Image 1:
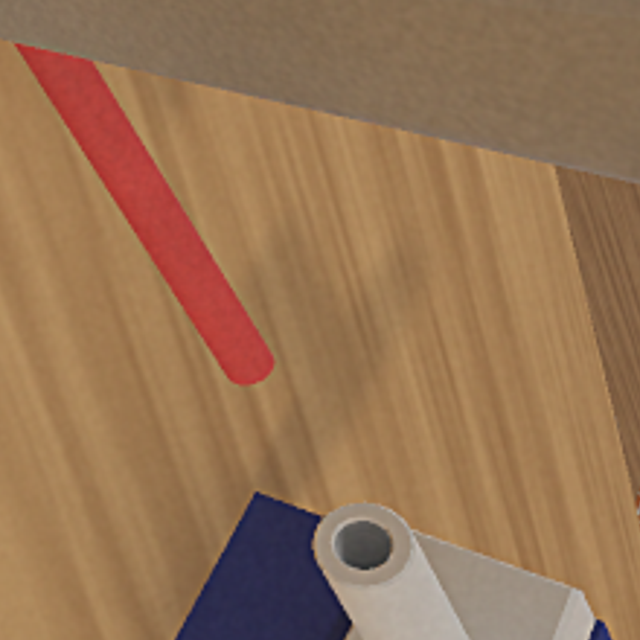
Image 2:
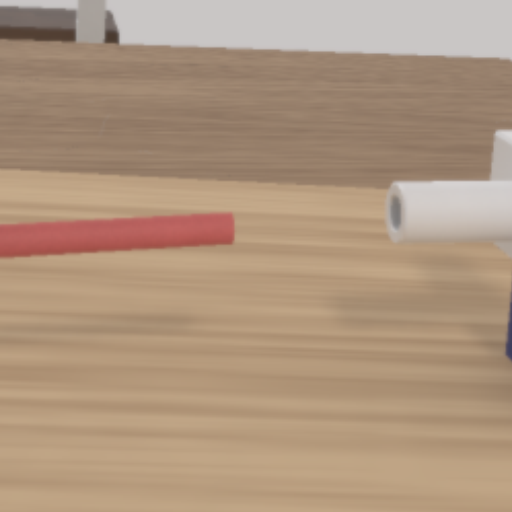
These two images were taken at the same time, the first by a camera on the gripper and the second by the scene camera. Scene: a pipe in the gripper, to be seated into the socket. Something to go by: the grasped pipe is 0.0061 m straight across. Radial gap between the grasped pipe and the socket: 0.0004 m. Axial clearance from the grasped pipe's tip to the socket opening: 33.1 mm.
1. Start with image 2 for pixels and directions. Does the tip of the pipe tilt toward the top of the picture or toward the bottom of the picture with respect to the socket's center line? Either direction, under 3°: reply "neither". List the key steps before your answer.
Tip at [231, 228]
30 mm back along its center line: [73, 237]
If it were straight, that would be at [72, 231]
The difference has a component of 5.9 px toward the bottom of the picture
At about 5.43 px/mm, that's 5.9 / 5.43 = 1.1 mm
Its rear end leans asin(1.1 / 30) = 2° that way, so its tip points toward the top of the picture
Final answer: neither

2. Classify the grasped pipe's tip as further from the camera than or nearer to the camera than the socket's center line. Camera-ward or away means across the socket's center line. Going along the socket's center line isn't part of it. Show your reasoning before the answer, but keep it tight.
Image 2: tip at [231, 228], socket at [394, 213]
Image 1: tip at [249, 364], socket at [361, 543]
Let g be the gap along the axis, d the offset away from image 2's camera, and s the offset downward in image 2
s ≈ 2.4 mm
In image 2 it looks 31.6 mm out along the axis: 0.94 g + 0.34 d = 31.6
In image 1 it looks -1.3 mm across the axis (right is positive): 0.51 d - 0.86 s = -1.3
Solving: g = 33.1 mm, d = 1.5 mm
Final answer: further
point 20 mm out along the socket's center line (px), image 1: [306, 444]
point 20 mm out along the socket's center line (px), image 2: [298, 214]
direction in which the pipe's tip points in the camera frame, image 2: [0.94, -0.01, 0.34]
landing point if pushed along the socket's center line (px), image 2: [392, 225]
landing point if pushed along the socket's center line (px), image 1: [343, 531]
